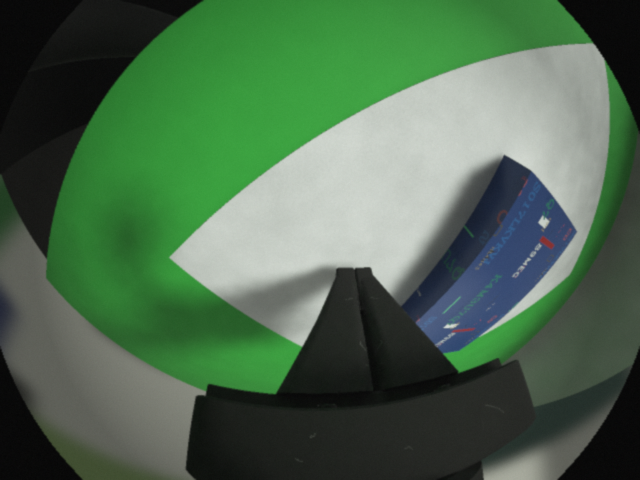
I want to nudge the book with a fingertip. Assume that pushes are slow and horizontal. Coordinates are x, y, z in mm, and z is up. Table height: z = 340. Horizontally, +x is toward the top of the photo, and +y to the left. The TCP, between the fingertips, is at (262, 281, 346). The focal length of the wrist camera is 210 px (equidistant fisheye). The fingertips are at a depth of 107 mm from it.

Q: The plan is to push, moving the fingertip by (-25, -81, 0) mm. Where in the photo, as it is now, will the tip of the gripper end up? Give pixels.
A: (458, 290)

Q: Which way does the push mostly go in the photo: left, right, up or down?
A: right

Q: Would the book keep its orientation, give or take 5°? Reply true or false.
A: true

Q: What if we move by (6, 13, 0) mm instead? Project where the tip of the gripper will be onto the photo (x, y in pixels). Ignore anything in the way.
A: (328, 265)

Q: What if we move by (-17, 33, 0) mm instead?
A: (293, 293)
